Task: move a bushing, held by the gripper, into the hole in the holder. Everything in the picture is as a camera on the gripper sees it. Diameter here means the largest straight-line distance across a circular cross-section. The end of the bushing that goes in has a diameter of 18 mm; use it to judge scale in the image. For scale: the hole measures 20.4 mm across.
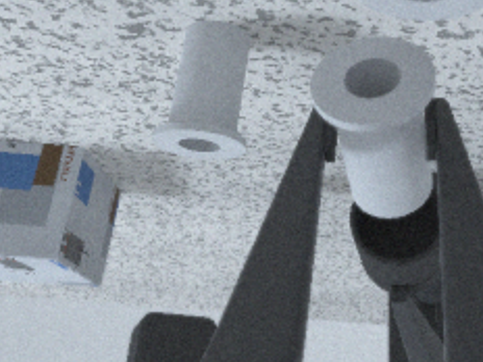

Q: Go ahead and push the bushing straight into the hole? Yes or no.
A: No. Swing the bushing's back end 15° nearer to the camera, pivoting on its tip. Move the bushing 2.8 mm nearer to the camera. Then push it straight in.

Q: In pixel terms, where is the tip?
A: [391, 183]

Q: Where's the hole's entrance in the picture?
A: [398, 216]

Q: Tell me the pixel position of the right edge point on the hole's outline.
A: [441, 207]

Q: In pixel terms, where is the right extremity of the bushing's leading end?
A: [431, 176]

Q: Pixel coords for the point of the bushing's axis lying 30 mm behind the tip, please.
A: [374, 87]

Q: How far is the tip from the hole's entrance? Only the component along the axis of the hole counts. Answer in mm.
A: 12.2 mm

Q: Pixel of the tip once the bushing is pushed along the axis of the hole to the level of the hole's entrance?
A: [395, 204]

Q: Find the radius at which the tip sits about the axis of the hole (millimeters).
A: 2.8 mm
